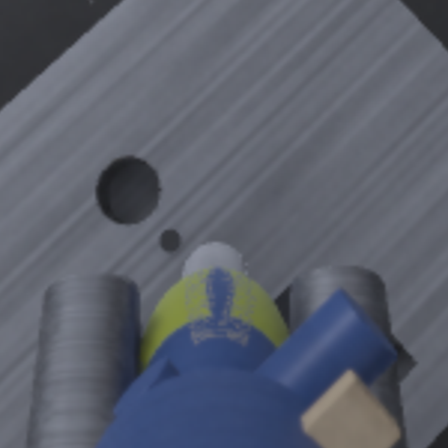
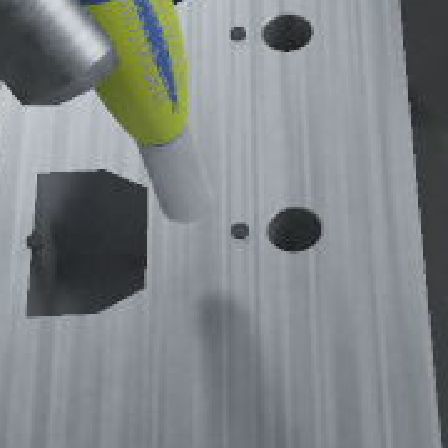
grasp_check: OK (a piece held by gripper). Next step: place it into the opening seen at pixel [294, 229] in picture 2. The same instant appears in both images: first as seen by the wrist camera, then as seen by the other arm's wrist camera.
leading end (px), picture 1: (215, 276)
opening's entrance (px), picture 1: (128, 190)
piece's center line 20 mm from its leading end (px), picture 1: (215, 339)
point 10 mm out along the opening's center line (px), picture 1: (118, 187)
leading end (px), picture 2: (188, 203)
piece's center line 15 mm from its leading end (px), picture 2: (152, 105)
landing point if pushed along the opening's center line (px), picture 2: (193, 244)
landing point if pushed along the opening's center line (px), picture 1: (217, 274)

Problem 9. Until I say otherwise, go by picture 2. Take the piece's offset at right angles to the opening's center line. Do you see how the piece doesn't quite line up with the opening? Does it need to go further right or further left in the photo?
It needs to go further right.

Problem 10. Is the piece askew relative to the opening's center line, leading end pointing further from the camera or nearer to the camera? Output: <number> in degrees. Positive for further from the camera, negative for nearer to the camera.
-7

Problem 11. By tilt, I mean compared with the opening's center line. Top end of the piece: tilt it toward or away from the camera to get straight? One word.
toward

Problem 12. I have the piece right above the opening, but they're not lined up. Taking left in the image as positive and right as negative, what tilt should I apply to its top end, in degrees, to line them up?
-9°

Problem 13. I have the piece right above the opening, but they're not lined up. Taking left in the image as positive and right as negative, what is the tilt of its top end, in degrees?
9°

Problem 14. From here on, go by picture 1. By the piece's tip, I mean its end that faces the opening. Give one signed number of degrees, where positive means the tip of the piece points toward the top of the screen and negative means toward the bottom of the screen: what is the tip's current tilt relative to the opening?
11

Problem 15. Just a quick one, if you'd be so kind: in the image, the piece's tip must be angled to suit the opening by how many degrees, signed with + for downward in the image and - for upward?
+11°
